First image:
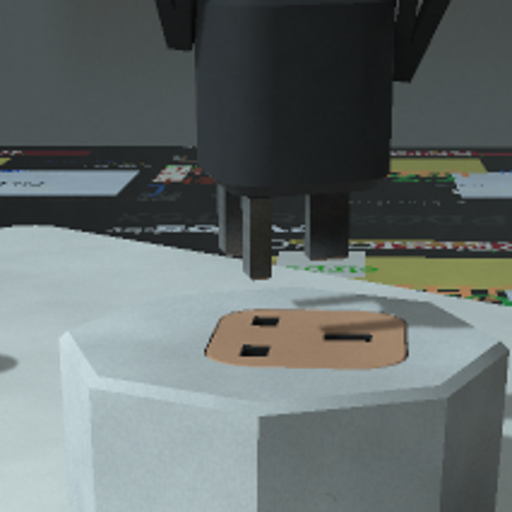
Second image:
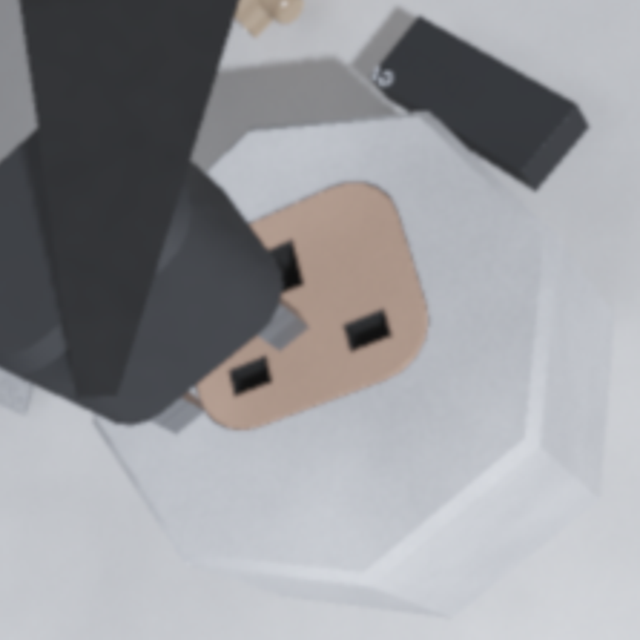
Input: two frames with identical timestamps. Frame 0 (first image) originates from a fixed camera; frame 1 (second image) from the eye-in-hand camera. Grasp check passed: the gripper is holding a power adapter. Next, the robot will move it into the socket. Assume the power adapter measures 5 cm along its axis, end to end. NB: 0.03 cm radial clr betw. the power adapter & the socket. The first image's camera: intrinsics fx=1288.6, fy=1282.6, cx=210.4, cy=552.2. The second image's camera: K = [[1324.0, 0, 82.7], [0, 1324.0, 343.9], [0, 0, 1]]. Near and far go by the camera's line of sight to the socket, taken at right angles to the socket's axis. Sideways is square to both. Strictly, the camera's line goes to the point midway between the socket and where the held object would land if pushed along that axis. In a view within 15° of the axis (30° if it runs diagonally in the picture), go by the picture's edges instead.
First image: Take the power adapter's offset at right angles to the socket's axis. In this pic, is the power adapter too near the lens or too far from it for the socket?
Too far
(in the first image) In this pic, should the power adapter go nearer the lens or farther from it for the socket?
Nearer
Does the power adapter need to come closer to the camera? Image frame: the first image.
Yes.
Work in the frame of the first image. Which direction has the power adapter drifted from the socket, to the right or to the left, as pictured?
It has drifted to the left.
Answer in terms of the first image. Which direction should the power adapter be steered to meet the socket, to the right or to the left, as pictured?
It should be steered to the right.
